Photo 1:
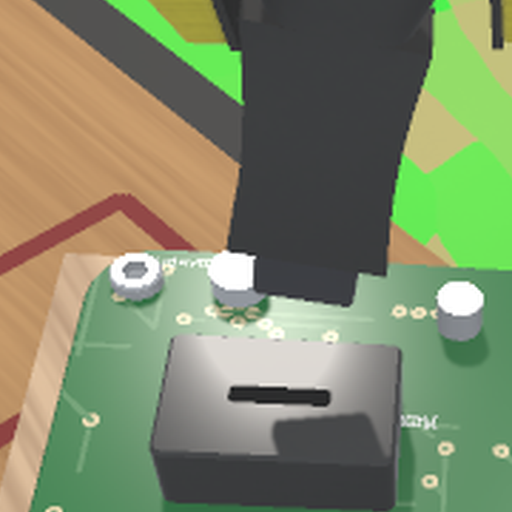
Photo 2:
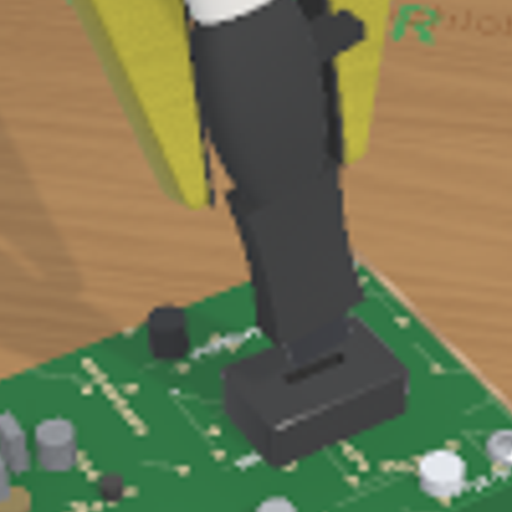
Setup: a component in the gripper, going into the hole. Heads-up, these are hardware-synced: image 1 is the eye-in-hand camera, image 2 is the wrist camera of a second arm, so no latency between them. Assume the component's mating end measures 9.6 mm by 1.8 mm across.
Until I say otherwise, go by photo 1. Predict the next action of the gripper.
Tilt the component's top 9° left and 3° to the far side, pivoting on its tip. Move the component 3.3 mm left and 4.9 mm to the near side. Then push it straight in.
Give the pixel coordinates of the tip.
[303, 293]
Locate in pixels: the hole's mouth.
[280, 395]
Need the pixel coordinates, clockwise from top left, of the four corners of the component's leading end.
[255, 279], [351, 294], [350, 307], [253, 293]
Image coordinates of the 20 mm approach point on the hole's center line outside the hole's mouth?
[260, 246]
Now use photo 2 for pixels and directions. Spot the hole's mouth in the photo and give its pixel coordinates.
[314, 368]
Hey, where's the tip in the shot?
[320, 349]
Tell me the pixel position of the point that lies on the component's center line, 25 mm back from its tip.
[290, 217]
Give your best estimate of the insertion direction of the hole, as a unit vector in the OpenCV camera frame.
[0.06, 0.76, 0.65]
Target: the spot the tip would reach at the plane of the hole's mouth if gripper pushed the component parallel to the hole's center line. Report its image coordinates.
[320, 396]
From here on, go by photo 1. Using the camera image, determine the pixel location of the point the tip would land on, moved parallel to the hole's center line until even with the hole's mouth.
[309, 355]
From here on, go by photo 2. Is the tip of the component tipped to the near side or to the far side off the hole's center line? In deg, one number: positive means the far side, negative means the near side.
+3
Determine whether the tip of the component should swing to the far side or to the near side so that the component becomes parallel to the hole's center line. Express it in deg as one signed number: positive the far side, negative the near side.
-3
